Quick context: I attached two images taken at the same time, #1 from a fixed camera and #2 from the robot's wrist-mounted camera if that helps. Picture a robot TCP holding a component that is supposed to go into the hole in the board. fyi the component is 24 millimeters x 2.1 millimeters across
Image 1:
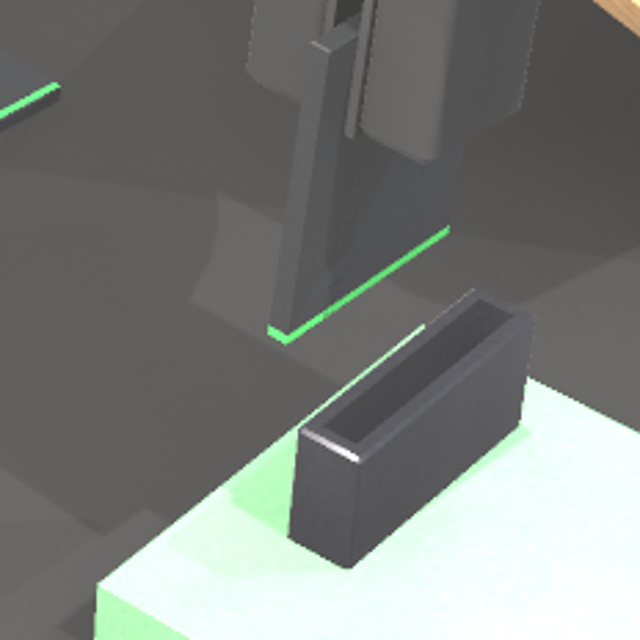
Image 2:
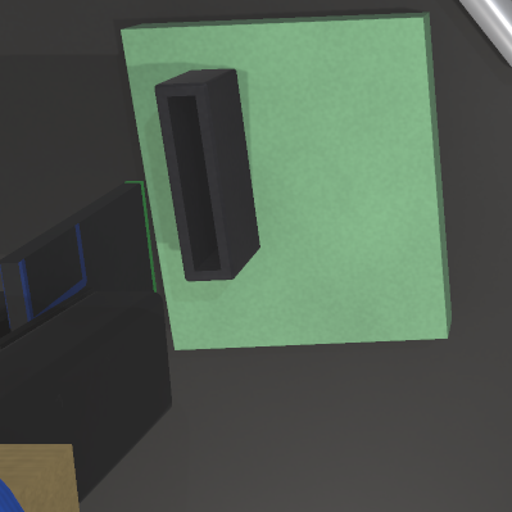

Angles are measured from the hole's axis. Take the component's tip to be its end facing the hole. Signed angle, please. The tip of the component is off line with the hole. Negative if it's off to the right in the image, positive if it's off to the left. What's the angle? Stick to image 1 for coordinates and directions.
2°

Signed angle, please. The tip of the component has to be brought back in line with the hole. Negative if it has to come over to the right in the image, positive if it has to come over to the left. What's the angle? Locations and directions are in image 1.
-2°

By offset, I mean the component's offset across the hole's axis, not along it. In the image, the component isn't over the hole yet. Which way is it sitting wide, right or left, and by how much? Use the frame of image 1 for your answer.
Left, 6.5 mm

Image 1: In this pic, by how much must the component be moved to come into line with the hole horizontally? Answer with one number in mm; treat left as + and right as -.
-6.5 mm

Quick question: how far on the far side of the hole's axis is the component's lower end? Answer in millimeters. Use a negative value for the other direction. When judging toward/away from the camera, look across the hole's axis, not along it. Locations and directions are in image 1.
-5.0

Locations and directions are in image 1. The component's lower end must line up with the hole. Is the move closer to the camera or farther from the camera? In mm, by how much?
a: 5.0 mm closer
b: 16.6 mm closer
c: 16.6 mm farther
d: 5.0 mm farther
d

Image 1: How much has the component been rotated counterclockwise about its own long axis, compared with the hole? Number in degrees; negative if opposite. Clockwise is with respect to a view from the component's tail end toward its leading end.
-2
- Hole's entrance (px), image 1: (419, 369)
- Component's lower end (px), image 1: (359, 284)
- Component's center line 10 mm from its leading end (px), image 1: (373, 197)
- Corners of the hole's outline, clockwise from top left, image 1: (322, 426), (480, 298), (514, 315), (356, 444)
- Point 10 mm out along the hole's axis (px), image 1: (430, 286)
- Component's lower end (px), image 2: (146, 269)
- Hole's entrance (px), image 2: (194, 185)
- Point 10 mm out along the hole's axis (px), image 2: (168, 206)
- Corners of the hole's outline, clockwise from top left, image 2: (166, 96), (195, 95), (221, 270), (194, 271)
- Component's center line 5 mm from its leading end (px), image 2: (132, 282)
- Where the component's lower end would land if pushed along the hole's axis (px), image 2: (182, 237)
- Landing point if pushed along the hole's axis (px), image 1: (347, 394)
